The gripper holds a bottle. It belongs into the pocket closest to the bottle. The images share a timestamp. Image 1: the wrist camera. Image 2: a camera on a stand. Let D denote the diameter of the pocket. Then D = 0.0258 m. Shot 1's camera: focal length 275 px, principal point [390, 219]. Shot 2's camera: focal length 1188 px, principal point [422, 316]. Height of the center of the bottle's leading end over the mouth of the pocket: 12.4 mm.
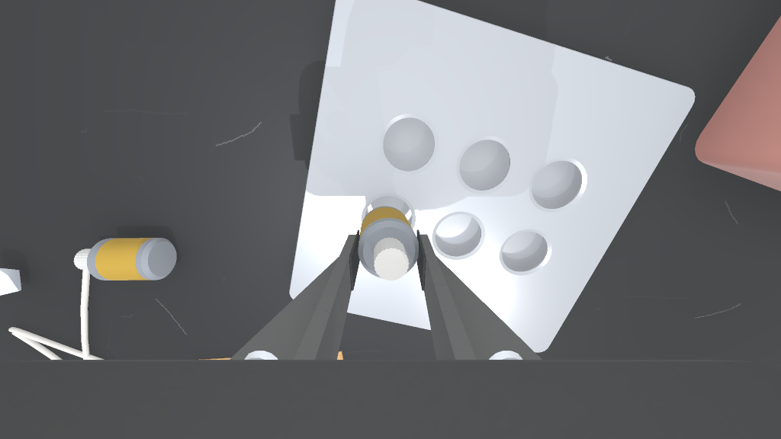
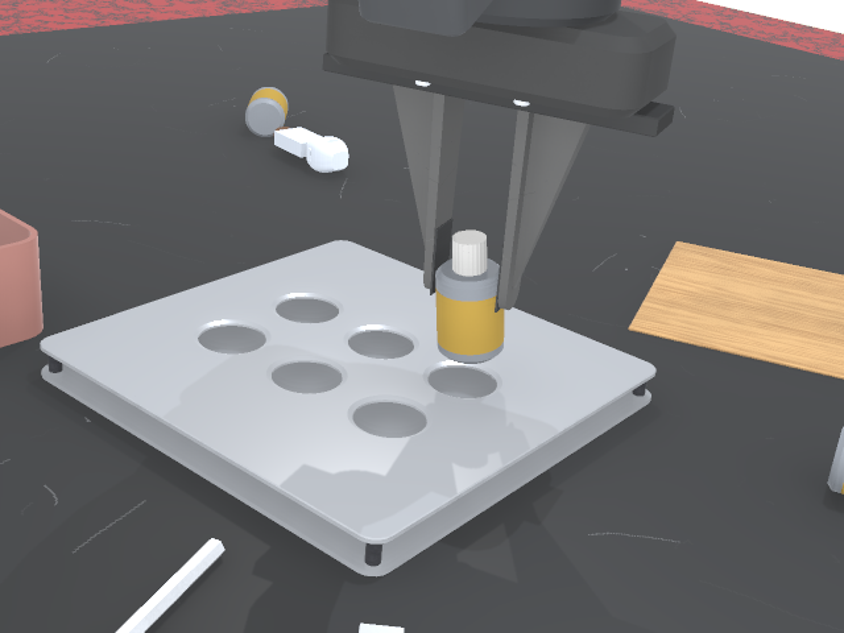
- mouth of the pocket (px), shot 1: [388, 219]
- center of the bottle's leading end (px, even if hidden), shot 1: [385, 228]
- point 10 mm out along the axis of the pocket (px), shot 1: [388, 226]
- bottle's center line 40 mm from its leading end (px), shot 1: [390, 259]
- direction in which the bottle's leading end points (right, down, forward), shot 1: [-0.07, -0.24, 0.97]
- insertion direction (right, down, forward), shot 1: [0.00, -0.35, 0.94]
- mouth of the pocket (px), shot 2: [462, 379]
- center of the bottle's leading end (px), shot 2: [470, 349]
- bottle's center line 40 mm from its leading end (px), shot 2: [469, 250]
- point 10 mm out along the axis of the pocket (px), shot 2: [465, 354]
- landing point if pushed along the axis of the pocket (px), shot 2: [467, 379]
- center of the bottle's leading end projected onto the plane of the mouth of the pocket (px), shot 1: [385, 220]
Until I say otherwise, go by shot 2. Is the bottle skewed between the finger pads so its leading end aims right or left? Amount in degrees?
right, 4 deg
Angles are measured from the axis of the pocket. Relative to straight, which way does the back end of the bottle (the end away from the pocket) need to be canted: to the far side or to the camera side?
Far side
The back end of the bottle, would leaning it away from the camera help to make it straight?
Yes
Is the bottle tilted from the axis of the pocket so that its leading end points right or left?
right
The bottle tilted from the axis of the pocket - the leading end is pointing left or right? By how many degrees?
right, 6 deg
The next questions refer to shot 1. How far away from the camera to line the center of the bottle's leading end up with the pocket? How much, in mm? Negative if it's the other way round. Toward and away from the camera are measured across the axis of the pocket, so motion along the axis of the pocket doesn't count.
-1
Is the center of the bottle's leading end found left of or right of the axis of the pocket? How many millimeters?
left, 2 mm
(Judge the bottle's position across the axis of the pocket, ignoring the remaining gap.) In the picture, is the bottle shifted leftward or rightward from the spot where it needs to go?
It's shifted leftward.
